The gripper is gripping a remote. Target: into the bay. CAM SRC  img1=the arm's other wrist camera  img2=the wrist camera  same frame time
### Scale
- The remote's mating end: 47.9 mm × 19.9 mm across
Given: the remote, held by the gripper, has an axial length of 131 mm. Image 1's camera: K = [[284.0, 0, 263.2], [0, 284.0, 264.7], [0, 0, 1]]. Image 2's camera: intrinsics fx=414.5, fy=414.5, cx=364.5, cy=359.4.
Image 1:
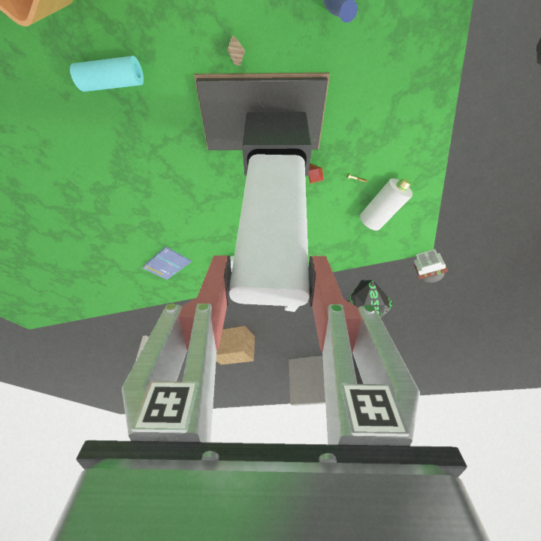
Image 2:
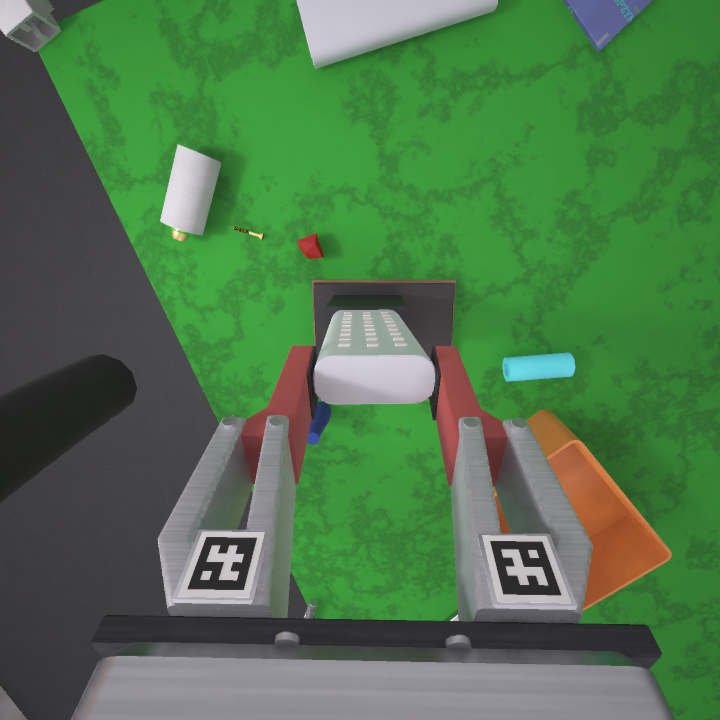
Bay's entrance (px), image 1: (276, 161)
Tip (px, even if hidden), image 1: (276, 164)
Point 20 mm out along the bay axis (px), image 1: (276, 175)
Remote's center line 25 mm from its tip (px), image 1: (275, 183)
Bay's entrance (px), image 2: (365, 327)
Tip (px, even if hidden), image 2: (365, 324)
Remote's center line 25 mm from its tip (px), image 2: (366, 330)
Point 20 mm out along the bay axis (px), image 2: (365, 333)
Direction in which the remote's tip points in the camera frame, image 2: [-0.02, -0.25, 0.97]
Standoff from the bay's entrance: 1.4 mm
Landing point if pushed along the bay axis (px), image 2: (365, 323)
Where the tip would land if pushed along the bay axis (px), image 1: (276, 163)
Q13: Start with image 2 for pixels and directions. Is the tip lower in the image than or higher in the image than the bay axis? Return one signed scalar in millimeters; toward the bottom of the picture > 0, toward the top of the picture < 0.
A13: -2.6
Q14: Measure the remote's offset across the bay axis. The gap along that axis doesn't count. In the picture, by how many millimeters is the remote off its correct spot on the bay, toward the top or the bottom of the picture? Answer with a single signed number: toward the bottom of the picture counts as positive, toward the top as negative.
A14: -2.6 mm
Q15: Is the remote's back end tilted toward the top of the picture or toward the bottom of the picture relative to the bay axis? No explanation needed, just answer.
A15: Up
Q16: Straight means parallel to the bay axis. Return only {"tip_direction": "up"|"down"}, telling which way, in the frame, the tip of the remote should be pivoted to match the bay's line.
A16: {"tip_direction": "up"}
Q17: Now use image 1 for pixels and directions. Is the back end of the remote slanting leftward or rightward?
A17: It slants leftward.
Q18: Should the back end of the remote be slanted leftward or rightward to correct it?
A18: It should be slanted rightward.
